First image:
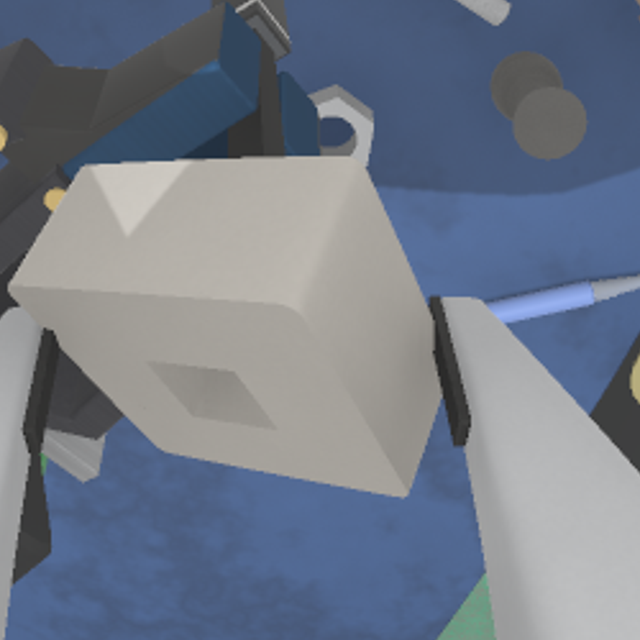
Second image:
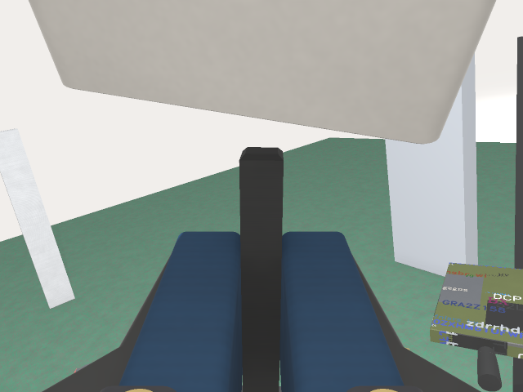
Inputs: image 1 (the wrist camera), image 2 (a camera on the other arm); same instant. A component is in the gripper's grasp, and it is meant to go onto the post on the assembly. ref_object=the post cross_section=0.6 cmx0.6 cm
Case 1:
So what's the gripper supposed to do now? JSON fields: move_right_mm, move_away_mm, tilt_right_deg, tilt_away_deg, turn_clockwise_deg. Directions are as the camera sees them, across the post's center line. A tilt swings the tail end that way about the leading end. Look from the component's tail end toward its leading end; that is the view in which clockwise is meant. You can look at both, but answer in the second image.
{"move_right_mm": -1.9, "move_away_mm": -0.1, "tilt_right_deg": 0, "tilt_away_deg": 29, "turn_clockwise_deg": -13}
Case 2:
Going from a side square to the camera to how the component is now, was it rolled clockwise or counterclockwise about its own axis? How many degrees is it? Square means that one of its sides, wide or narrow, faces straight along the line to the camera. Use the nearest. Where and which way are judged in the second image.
Clockwise, 12°
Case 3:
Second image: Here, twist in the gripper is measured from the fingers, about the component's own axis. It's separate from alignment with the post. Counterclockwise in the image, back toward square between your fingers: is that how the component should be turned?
No
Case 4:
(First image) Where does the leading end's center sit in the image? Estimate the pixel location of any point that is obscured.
(271, 267)
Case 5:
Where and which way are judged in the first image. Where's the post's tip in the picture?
(258, 186)
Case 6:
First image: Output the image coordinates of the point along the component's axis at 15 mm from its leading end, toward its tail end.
(225, 366)
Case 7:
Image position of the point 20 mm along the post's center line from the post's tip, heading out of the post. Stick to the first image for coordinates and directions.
(263, 277)
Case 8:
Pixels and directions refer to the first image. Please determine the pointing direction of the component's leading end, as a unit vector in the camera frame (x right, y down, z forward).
[0.39, -0.82, 0.41]
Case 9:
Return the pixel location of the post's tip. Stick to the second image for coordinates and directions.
(262, 150)
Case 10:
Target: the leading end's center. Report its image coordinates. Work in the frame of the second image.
(277, 28)
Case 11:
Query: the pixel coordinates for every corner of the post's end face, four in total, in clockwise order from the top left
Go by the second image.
(247, 147), (277, 147), (278, 153), (245, 153)
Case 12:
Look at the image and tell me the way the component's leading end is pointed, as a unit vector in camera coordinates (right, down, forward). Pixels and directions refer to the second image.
[0.00, 0.68, 0.74]
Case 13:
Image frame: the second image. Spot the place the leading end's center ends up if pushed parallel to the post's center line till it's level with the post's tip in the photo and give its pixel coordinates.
(275, 150)
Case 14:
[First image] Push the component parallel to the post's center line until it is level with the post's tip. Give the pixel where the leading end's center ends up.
(267, 195)
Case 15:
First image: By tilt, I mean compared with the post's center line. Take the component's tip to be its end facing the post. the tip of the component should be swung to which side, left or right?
left
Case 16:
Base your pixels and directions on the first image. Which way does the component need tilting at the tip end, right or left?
Left
